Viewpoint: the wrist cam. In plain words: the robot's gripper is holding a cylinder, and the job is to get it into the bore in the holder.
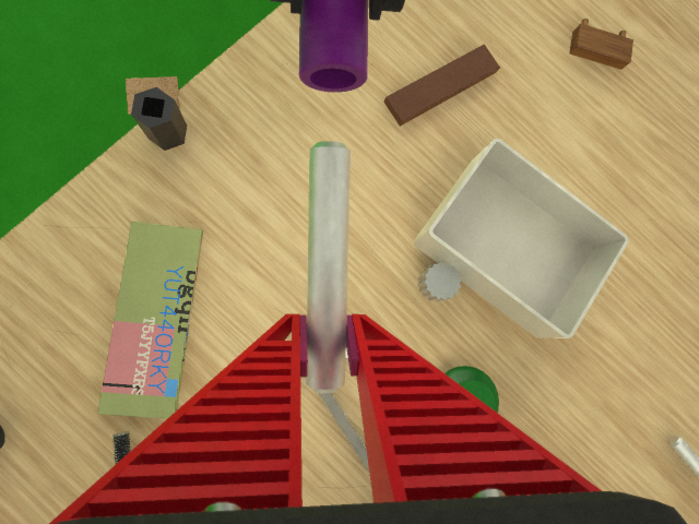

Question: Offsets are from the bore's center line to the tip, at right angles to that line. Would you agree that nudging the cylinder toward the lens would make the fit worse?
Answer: No
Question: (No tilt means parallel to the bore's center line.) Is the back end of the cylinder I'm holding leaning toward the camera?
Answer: No.
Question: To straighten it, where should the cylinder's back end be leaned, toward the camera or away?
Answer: It should be leaned toward the camera.
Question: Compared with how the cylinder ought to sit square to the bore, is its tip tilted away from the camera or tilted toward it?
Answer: Toward it
